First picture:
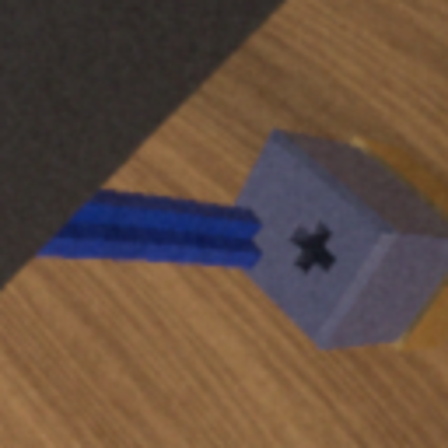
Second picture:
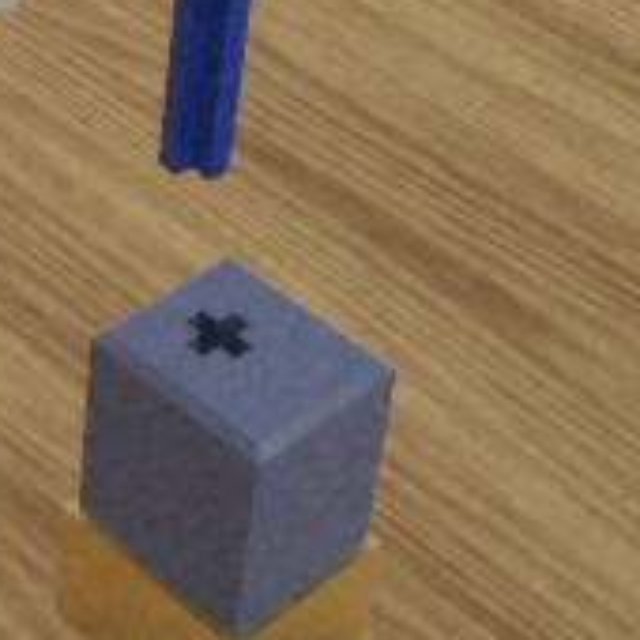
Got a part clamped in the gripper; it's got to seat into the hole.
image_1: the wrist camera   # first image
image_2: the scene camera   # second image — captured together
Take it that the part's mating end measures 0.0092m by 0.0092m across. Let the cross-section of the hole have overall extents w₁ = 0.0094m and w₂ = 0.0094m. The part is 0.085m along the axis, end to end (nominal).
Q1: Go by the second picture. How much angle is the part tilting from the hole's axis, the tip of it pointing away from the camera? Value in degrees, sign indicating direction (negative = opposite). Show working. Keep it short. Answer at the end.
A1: Tip at (194, 160)
20 mm back along its center line: (208, 35)
If it were straight, that would be at (208, 29)
The difference has a component of 5.4 px closer to the camera
At about 4.72 px/mm, that's 5.4 / 4.72 = 1.1 mm
Its tail end leans asin(1.1 / 20) = 3° that way, so its tip points farther from the camera
So: 3

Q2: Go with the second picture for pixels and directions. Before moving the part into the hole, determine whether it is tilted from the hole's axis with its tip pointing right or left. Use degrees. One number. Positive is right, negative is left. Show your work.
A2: Tip at (194, 160)
20 mm back along its center line: (208, 35)
If it were straight, that would be at (208, 29)
The difference has a component of 1.6 px right
At about 8.4 px/mm, that's 1.6 / 8.4 = 0.2 mm
Its tail end leans asin(0.2 / 20) = 1° that way, so its tip points left
So: -1

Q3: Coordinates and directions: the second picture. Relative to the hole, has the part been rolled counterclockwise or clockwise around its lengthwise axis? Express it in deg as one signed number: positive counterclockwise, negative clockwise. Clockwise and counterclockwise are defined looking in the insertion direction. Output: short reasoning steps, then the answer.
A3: Across its tip, its midline runs from (168, 171) to (220, 149)
Matched to the hole, that would run from (172, 173) to (217, 146)
So it's rolled about 9° clockwise
So: -9
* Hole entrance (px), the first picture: (312, 248)
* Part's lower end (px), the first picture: (242, 238)
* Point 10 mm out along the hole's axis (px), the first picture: (282, 247)
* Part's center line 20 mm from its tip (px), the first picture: (153, 229)
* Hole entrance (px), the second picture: (218, 332)
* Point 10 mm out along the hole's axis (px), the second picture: (224, 276)
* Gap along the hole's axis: 29.3 mm
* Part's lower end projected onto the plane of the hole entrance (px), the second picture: (177, 332)
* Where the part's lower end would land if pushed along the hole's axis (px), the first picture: (337, 242)
